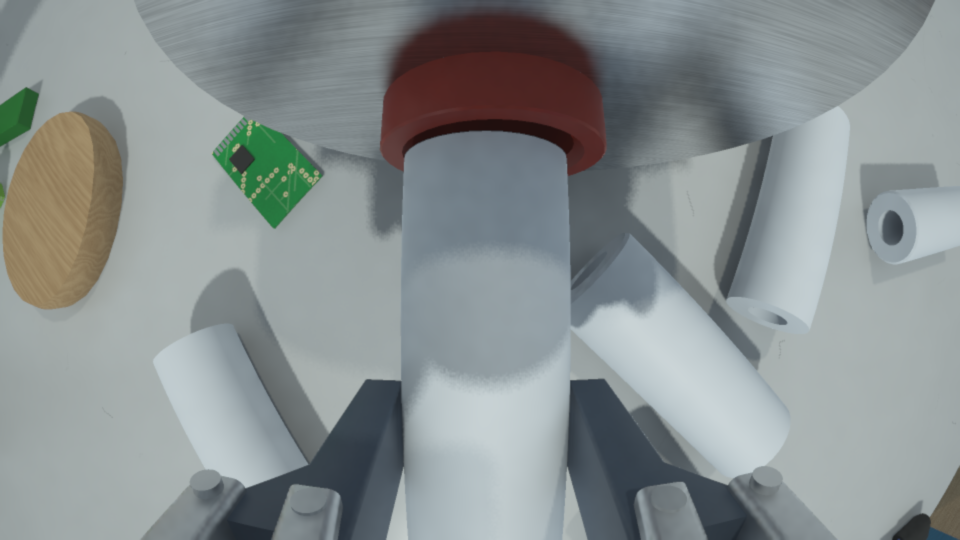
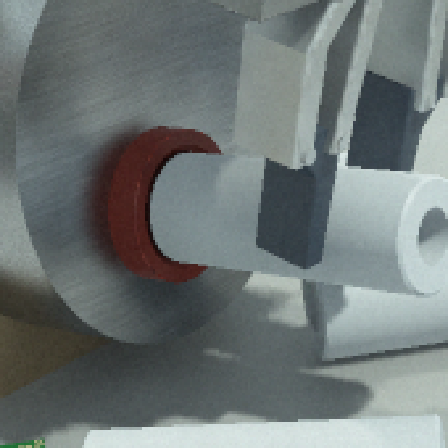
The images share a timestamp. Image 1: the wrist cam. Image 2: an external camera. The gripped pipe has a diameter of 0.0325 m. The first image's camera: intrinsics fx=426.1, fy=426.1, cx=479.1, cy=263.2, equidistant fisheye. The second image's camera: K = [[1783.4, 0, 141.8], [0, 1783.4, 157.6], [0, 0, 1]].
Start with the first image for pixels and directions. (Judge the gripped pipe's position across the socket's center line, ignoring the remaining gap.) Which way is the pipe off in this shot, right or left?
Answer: It's off to the left.
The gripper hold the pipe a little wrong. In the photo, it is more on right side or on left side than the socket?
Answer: Left side
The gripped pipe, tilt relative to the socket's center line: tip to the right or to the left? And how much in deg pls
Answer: 0°
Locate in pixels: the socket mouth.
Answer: x=493, y=156
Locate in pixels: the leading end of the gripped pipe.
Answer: x=485, y=162
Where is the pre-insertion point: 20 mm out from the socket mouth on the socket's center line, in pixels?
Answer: x=493, y=253
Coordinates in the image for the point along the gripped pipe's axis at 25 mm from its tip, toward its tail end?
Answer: x=485, y=286
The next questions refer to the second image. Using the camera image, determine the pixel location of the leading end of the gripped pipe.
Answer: x=185, y=206
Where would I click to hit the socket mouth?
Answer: x=185, y=206
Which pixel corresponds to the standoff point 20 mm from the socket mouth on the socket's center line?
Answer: x=239, y=212
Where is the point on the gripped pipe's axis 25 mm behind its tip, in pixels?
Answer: x=253, y=214
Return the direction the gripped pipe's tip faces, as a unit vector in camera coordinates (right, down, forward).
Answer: [-0.76, -0.07, 0.65]
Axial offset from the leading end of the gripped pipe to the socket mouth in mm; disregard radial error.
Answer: 1.4 mm
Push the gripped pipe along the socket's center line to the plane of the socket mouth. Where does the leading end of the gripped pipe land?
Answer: x=182, y=206
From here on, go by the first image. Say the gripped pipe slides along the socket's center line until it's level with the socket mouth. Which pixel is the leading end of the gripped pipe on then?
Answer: x=485, y=155
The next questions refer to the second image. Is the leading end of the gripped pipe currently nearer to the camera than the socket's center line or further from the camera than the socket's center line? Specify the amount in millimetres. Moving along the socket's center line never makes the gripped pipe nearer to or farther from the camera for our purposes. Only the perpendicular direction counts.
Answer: nearer, 1.6 mm
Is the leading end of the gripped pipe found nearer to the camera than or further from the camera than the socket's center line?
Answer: nearer
